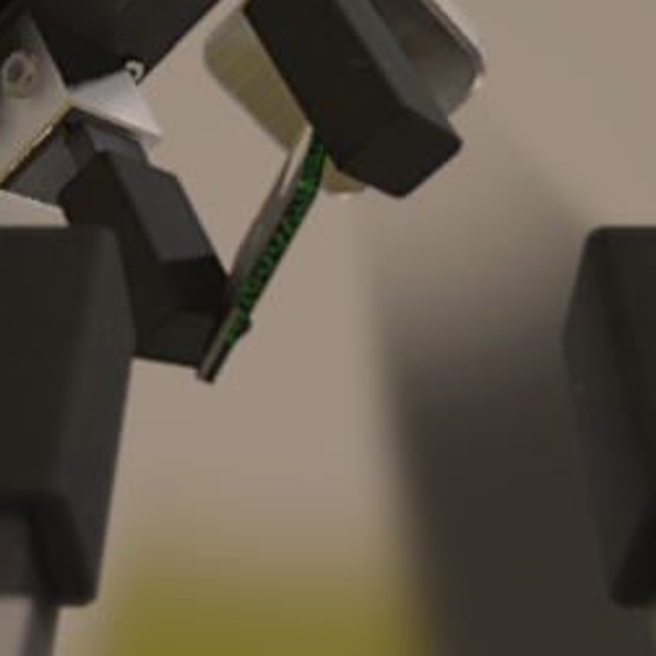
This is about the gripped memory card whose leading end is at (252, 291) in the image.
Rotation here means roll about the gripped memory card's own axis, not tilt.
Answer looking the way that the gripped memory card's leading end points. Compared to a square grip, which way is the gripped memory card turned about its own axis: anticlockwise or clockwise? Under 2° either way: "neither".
Clockwise
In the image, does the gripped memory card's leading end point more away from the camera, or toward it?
Toward
